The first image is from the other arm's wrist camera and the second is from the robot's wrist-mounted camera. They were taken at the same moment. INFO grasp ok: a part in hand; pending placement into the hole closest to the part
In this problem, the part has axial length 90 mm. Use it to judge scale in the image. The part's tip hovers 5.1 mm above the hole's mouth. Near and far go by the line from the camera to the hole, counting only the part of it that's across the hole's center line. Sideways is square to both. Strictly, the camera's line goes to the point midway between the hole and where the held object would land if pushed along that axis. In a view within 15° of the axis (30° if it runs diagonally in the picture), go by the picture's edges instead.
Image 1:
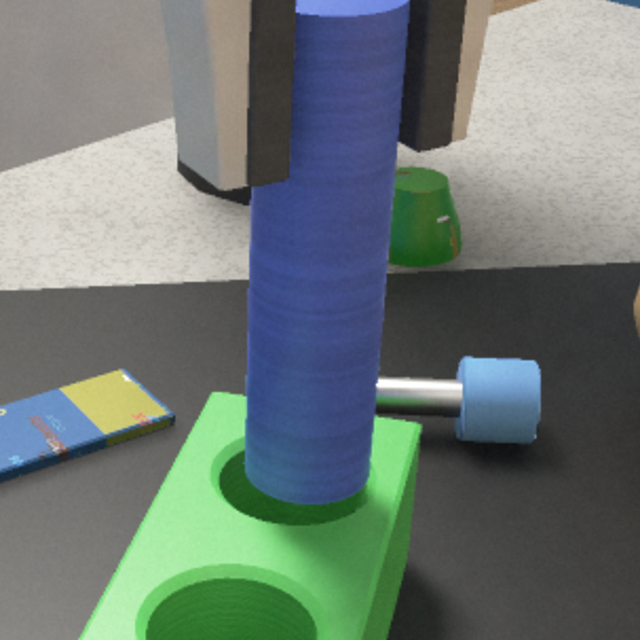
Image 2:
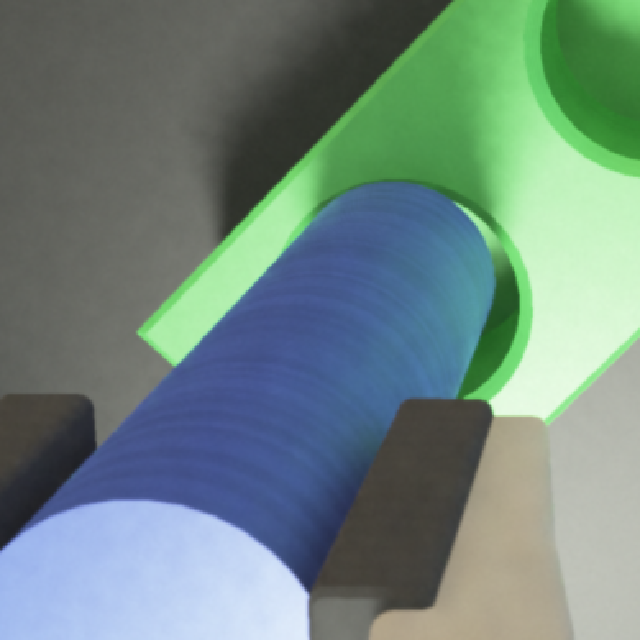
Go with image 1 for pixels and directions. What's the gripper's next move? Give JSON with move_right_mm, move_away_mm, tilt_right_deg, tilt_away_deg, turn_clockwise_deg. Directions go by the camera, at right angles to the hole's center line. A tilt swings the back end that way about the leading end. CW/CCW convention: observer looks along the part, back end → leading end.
{"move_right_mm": -2.6, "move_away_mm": 4.5, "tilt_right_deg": 0, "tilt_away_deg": 0, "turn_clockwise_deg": 0}
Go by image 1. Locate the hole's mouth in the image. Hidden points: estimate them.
(292, 474)
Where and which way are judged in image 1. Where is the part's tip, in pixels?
(306, 466)
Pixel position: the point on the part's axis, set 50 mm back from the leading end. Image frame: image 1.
(319, 228)
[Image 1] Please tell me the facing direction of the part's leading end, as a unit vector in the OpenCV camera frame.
[0.01, 0.85, 0.53]
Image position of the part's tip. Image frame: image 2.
(395, 278)
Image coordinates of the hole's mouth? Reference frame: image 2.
(402, 306)
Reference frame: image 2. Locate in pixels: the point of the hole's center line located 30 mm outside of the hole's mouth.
(353, 391)
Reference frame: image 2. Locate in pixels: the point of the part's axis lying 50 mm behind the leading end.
(296, 435)
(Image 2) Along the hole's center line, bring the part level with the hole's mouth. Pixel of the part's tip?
(402, 266)
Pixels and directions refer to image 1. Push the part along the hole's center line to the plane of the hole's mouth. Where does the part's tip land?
(305, 488)
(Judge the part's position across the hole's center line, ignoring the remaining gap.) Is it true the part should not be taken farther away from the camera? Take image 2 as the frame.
No
